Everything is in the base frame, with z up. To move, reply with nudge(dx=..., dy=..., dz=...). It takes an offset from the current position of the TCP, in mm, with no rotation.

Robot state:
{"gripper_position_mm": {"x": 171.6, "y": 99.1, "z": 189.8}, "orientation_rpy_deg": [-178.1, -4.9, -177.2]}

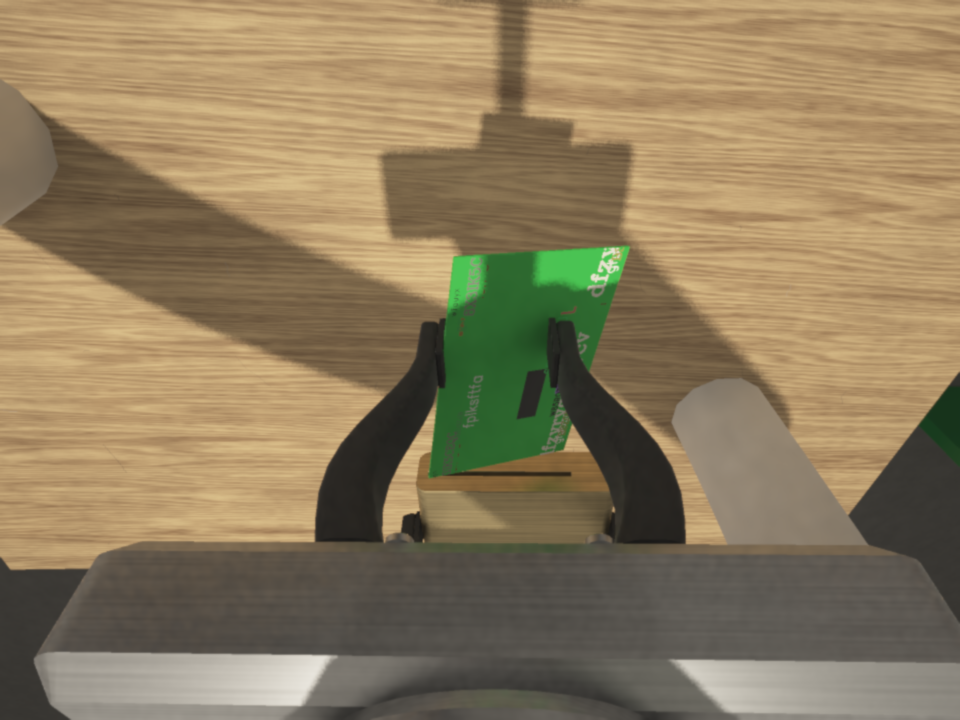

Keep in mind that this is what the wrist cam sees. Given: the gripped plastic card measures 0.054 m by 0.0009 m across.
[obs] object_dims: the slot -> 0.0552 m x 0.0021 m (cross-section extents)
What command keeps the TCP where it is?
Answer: nudge(dx=0.0, dy=0.0, dz=0.0)
